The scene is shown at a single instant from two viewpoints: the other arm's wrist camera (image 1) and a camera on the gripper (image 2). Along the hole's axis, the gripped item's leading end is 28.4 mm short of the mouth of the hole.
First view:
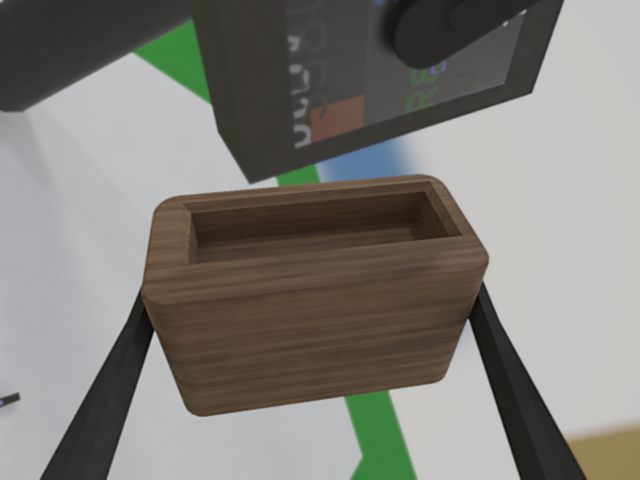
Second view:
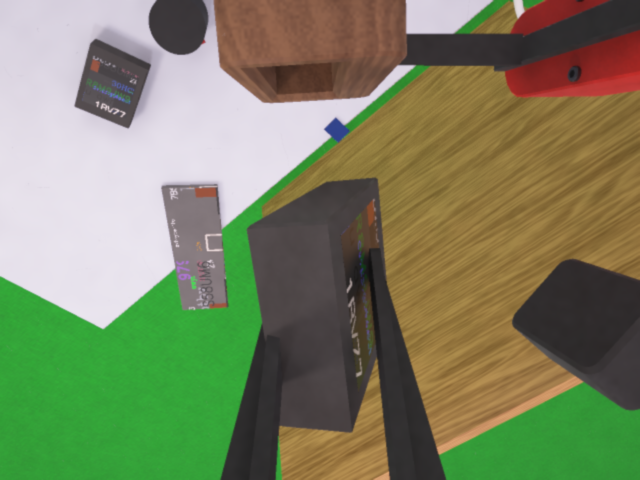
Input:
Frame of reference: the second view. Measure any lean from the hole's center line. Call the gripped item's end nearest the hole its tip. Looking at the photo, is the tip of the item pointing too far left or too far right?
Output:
It's pointing too far left.
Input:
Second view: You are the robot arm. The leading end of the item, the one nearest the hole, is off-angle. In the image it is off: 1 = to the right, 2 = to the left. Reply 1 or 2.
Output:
2
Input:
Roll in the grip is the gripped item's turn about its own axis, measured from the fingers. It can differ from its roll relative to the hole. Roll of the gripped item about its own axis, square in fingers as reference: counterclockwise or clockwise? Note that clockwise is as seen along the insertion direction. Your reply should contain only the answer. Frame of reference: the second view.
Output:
counterclockwise
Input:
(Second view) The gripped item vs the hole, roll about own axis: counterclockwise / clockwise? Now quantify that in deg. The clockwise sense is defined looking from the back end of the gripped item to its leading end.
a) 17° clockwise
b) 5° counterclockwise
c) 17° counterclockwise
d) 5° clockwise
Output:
c
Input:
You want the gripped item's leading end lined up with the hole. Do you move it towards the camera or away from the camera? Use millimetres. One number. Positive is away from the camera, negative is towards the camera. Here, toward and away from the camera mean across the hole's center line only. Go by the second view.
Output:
11.2
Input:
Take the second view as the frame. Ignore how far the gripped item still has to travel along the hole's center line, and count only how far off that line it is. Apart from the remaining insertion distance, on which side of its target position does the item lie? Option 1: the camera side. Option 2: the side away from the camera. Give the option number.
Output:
1
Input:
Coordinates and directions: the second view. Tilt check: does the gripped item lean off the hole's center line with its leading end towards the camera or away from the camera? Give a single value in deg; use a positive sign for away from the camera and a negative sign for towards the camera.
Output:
-3
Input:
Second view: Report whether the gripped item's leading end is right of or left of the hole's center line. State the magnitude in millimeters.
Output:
4.7 mm right
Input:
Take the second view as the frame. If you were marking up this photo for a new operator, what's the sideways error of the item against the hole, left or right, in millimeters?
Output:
Right, 4.7 mm
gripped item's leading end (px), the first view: (379, 115)
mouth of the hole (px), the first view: (317, 218)
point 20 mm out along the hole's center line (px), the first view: (318, 145)
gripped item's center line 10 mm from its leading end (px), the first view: (383, 64)
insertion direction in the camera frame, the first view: [0.00, 0.73, 0.69]
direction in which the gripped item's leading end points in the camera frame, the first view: [0.03, 0.67, 0.74]
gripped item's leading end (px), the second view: (325, 196)
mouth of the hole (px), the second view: (301, 86)
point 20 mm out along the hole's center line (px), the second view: (306, 162)
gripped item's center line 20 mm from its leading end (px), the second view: (334, 270)
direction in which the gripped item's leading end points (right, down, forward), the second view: [-0.12, -0.96, -0.26]
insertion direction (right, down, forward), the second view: [-0.06, -0.98, -0.21]
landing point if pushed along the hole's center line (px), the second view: (319, 79)
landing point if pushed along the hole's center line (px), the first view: (366, 227)
